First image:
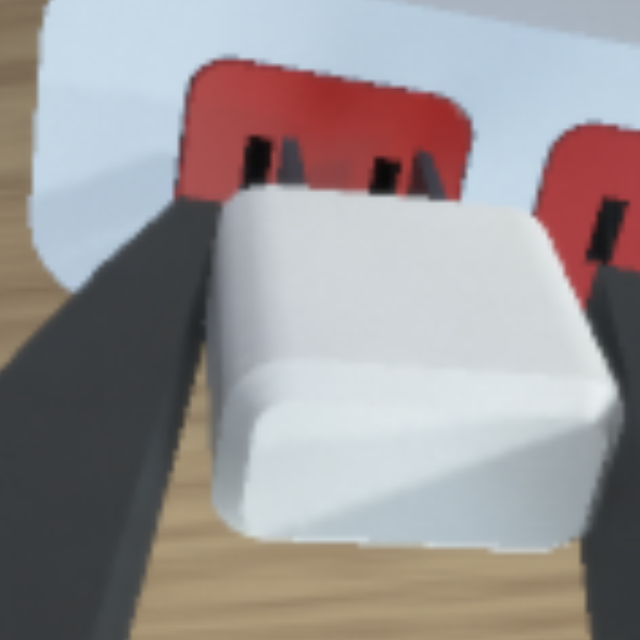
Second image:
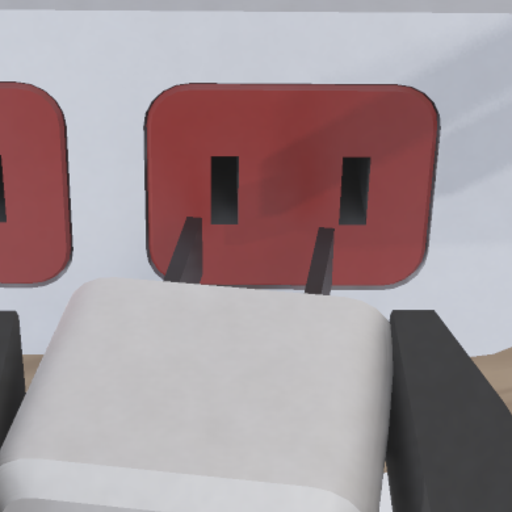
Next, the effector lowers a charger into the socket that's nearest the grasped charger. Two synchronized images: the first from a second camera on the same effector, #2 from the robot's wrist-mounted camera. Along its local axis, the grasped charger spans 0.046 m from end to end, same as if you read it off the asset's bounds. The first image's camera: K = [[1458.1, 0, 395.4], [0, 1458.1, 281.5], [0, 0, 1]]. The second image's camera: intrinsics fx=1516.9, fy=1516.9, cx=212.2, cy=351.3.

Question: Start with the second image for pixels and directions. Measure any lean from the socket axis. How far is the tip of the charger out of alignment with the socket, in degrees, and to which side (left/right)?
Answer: 9 degrees, right
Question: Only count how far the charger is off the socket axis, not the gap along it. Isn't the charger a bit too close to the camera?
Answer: No
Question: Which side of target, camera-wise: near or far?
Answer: Far.
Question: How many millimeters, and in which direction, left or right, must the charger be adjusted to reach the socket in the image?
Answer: 3.2 mm, right
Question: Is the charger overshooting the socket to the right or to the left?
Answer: left
